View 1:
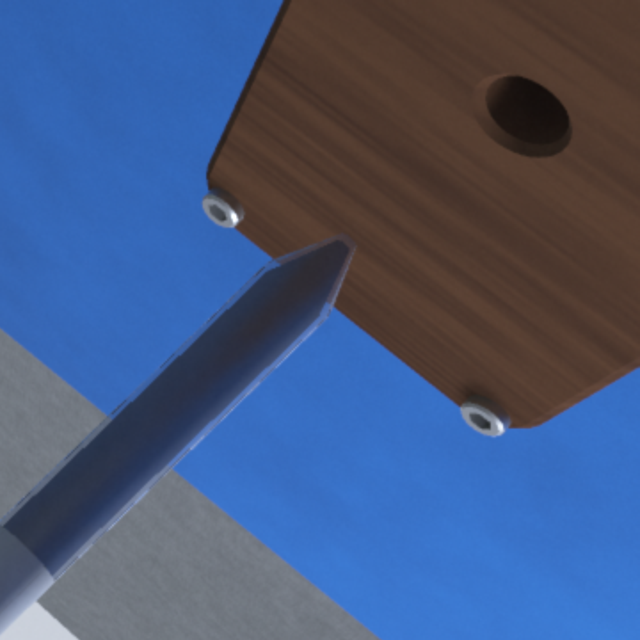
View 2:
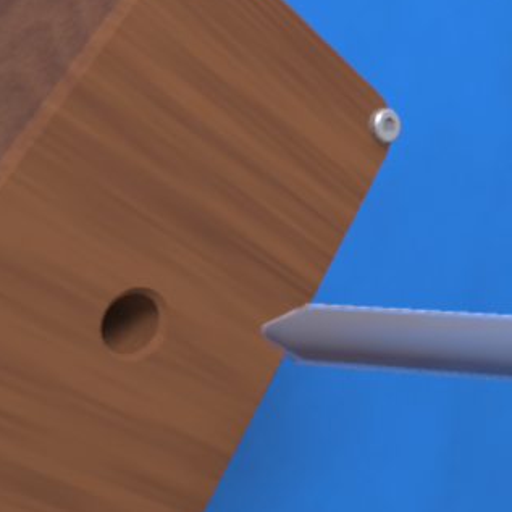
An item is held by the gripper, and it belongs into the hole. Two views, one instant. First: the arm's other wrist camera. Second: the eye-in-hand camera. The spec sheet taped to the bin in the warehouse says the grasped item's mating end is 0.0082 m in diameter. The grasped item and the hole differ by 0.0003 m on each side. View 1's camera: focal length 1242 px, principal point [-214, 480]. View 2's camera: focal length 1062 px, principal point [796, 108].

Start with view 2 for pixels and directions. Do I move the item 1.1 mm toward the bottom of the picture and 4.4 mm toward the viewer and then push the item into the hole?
Not yet. Tilt the item's tail end 3° toward the viewer, pivoting on its tip. Then make that move, and slide it straight in.
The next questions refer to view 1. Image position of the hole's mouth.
[520, 116]
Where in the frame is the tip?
[347, 241]
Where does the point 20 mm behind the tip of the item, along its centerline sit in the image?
[209, 374]
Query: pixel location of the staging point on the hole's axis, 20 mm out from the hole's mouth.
[389, 251]
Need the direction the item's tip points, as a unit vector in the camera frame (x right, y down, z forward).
[0.72, -0.69, 0.05]
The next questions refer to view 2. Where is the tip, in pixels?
[265, 331]
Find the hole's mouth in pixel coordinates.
[135, 324]
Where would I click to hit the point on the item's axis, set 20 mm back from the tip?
[381, 339]
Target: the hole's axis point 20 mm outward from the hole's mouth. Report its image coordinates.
[235, 335]
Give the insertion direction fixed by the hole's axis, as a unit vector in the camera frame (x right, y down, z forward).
[-0.92, 0.00, 0.38]
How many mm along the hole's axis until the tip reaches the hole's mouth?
20.5 mm
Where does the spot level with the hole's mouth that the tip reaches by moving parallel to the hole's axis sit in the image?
[164, 319]
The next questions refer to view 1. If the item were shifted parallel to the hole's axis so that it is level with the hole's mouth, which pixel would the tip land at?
[478, 107]
